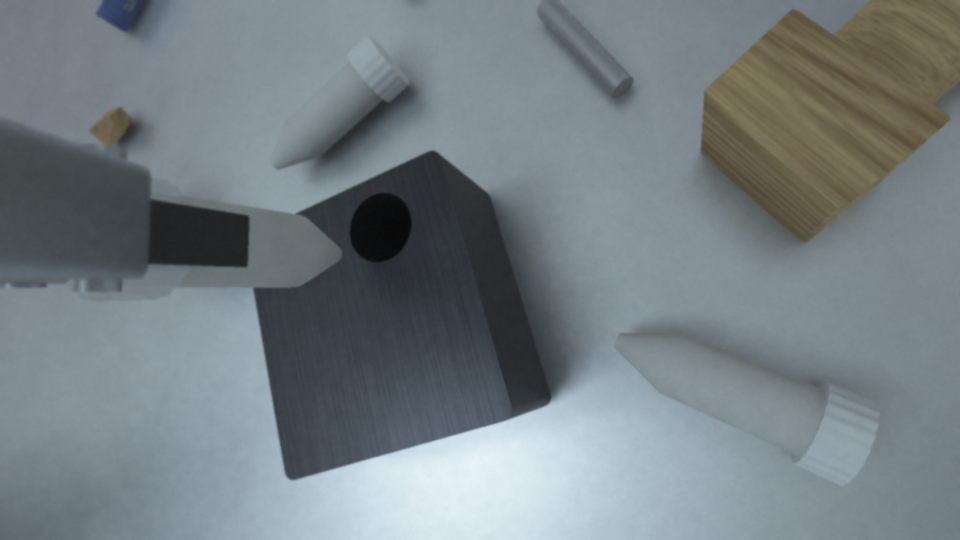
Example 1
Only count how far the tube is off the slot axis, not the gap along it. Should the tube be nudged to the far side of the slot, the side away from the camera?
No

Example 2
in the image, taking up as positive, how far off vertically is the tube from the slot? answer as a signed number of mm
-11.3 mm

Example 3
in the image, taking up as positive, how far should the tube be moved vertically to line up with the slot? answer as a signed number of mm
+11.3 mm

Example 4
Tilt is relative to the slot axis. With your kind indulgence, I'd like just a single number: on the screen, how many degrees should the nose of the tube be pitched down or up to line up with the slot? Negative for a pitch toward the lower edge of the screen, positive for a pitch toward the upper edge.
-7°

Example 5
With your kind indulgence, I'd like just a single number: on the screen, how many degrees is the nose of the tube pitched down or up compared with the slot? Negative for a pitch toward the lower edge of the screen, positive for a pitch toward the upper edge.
+7°

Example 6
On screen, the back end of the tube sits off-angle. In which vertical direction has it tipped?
Down
